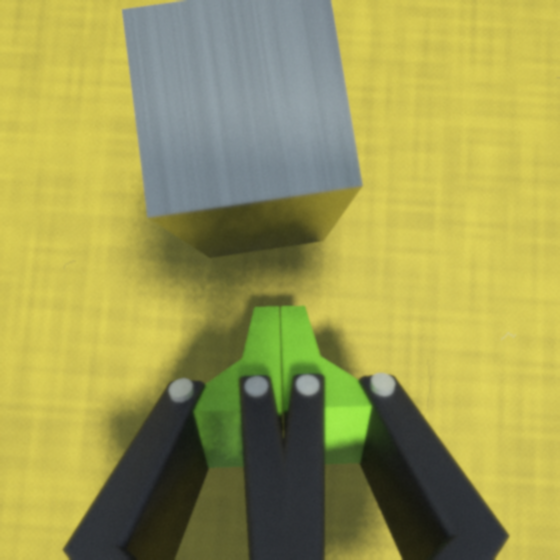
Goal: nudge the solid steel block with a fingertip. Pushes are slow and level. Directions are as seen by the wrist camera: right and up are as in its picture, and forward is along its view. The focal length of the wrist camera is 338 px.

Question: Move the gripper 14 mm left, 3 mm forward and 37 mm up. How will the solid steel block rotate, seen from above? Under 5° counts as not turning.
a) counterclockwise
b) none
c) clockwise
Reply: c
